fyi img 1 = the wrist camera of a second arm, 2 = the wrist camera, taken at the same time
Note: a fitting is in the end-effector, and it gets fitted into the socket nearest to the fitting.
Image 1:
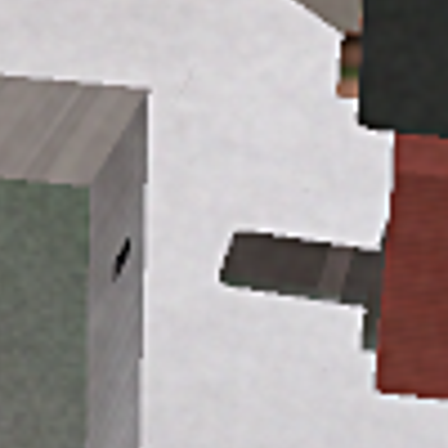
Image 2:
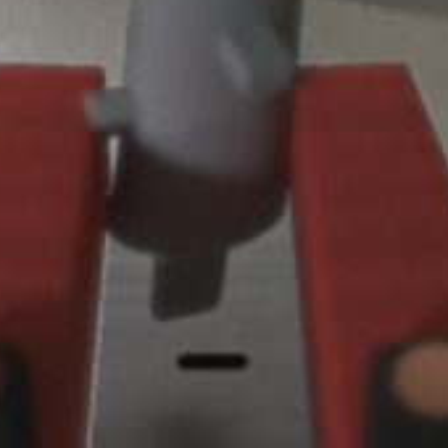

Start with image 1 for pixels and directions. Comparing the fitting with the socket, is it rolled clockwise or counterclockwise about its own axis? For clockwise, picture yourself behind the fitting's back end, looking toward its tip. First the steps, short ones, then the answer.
Across its tip, its midline runs from (219, 278) to (235, 234)
Matched to the socket, that would run from (219, 269) to (235, 244)
So it's rolled about 20° counterclockwise
=> counterclockwise

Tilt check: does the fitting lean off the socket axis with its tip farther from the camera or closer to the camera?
farther

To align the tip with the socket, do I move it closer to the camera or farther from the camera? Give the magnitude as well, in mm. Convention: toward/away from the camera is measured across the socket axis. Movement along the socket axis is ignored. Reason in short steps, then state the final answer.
Image 1: tip at (227, 256), socket at (121, 258)
Image 2: tip at (184, 309), socket at (212, 361)
Let g be the gap along the axis, d the offset away from image 1's camera, and s the offset downward in image 1
s ≈ -1.1 mm
In image 1 it looks 9.0 mm out along the axis: 0.98 g + 0.18 d = 9.0
In image 2 it looks -2.5 mm across the axis (right is positive): -0.92 d + 0.4 s = -2.5
Solving: g = 8.8 mm, d = 2.2 mm
=> closer, 2.2 mm

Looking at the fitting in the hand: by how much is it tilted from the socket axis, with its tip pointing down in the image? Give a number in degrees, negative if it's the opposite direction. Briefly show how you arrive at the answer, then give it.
Tip at (227, 256)
10 mm back along its center line: (341, 274)
If it were straight, that would be at (343, 268)
The difference has a component of 6.0 px down in the image
At about 11.8 px/mm, that's 6.0 / 11.8 = 0.5 mm
Its back end leans asin(0.5 / 10) = 3° that way, so its tip points up in the image
=> -3

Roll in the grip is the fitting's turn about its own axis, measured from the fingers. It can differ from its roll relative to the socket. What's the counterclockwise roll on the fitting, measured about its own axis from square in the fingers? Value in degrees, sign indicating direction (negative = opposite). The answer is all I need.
20
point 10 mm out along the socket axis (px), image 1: (237, 270)
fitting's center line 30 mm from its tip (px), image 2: (218, 51)
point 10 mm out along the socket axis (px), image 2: (213, 300)
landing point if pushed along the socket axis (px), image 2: (185, 362)
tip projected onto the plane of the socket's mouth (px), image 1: (127, 246)

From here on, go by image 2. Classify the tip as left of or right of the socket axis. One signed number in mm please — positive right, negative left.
-2.5

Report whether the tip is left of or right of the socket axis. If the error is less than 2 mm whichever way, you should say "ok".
left

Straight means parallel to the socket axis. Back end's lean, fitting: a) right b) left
a

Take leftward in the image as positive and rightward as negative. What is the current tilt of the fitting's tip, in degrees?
5°
